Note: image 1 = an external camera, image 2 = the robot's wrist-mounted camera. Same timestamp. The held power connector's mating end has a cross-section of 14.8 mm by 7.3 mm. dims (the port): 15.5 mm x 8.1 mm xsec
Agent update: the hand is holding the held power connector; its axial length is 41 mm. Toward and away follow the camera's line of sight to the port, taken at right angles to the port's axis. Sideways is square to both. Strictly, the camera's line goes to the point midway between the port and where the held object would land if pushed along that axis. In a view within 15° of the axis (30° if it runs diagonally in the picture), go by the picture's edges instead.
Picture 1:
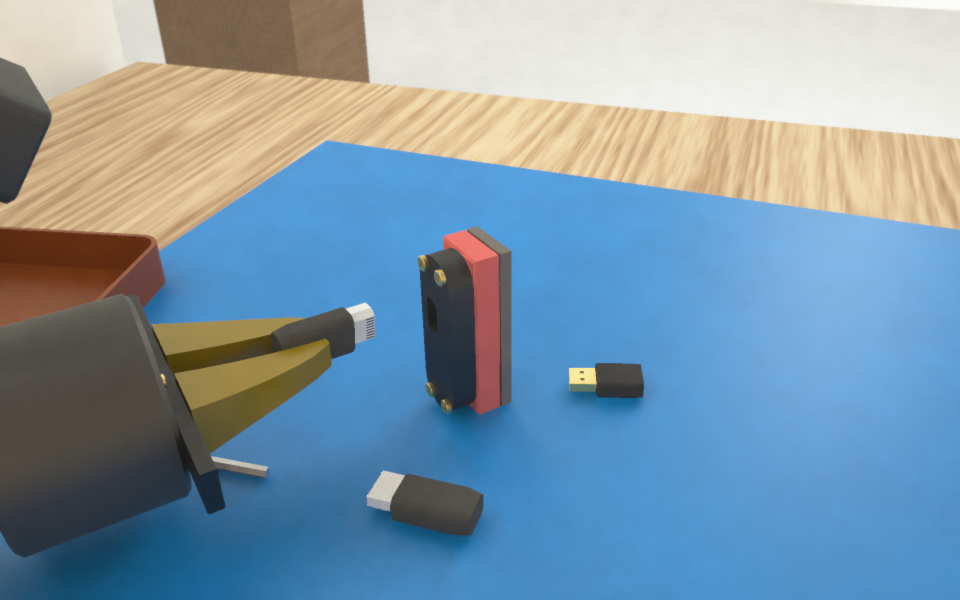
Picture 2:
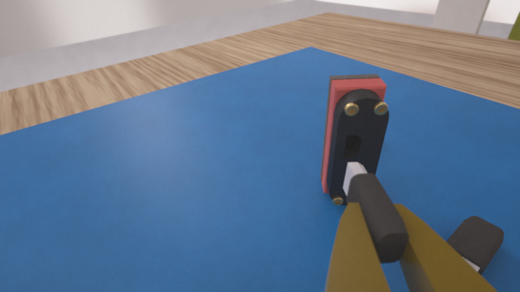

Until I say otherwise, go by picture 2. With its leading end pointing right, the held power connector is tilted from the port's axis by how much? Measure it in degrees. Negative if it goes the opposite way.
-4.9
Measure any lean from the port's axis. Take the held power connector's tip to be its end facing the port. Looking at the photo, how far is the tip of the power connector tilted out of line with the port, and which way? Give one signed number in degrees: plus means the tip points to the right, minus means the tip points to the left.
-4.9°
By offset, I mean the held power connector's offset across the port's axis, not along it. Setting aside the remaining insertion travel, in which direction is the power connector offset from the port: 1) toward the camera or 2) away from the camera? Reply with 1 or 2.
1
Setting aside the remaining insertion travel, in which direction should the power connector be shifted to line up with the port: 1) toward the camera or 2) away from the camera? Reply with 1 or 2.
2
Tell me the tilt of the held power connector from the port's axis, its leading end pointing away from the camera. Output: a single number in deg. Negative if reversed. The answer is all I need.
0.8
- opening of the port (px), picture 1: [432, 315]
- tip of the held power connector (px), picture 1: [370, 322]
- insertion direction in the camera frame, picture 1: [0.86, -0.28, 0.44]
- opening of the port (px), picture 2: [352, 147]
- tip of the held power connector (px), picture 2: [353, 174]
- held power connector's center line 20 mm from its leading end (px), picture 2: [369, 205]
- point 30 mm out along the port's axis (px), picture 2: [368, 185]
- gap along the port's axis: 24.9 mm
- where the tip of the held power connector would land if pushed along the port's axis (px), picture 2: [341, 143]
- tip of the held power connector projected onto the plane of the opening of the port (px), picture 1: [425, 304]
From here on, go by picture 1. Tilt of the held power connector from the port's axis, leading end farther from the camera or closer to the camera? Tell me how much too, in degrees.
5.0 degrees farther
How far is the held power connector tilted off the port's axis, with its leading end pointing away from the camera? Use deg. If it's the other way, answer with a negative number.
5.0
